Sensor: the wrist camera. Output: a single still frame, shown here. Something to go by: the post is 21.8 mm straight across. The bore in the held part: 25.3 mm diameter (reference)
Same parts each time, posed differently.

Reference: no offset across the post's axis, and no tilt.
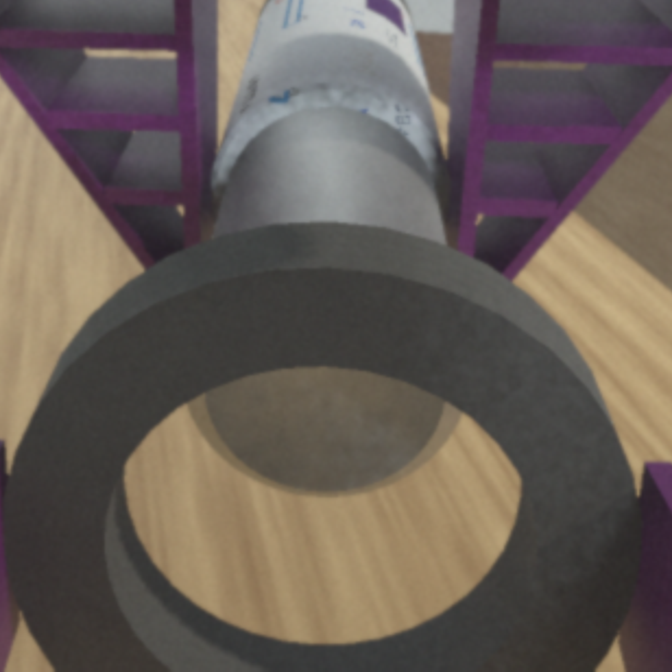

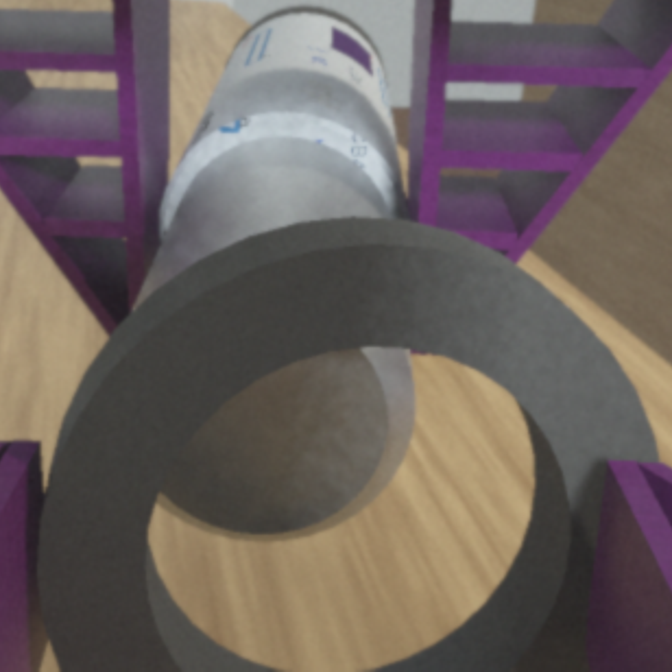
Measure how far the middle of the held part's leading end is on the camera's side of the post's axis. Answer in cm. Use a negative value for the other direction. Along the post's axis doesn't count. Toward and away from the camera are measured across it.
-0.18

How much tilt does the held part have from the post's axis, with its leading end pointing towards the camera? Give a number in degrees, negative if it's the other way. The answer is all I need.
-5

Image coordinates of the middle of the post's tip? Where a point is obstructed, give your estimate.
[258, 421]

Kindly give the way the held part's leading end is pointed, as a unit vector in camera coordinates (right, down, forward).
[-0.15, -0.19, 0.97]

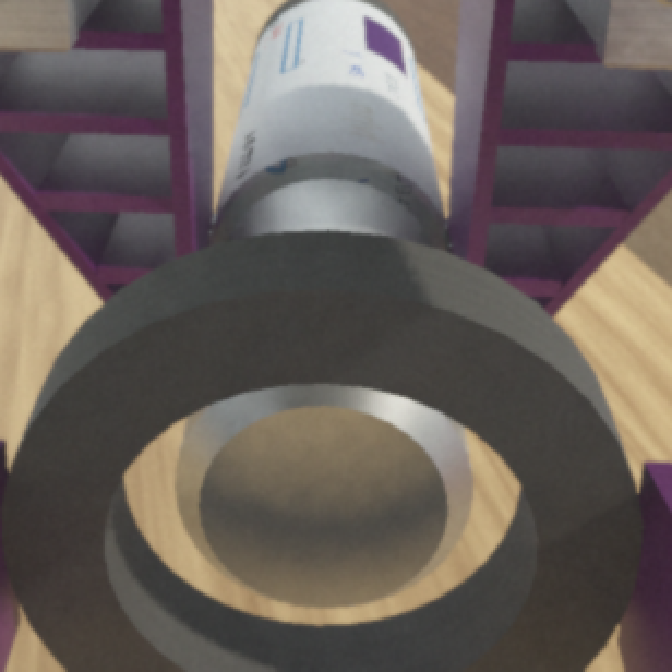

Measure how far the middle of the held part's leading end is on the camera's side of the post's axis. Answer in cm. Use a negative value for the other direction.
0.75

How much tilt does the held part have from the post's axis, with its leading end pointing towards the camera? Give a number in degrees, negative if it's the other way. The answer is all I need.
4

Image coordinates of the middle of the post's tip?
[323, 511]

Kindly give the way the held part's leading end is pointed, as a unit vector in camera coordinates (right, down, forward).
[0.02, -0.43, 0.90]

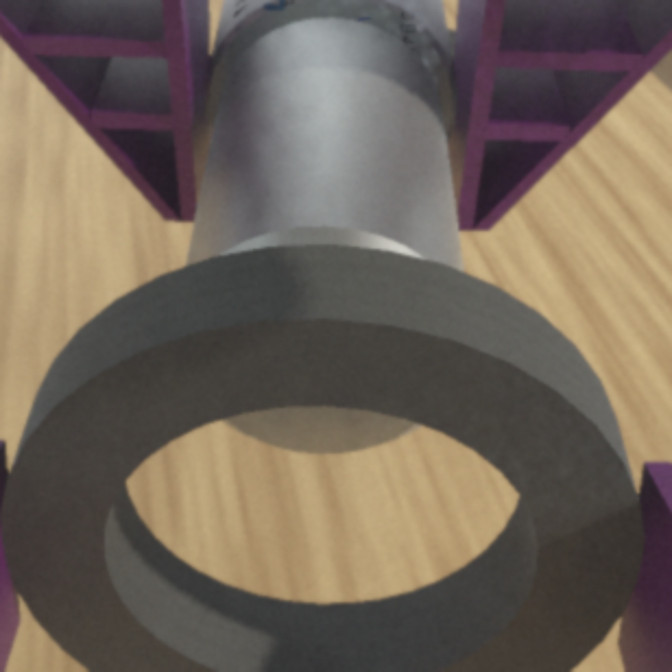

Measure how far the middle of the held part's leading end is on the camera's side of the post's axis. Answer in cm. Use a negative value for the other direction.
0.02

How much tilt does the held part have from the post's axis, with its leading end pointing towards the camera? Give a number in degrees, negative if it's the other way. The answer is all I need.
0

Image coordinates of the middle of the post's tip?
[321, 366]

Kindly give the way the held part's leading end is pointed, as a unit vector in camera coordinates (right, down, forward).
[0.03, -0.53, 0.85]
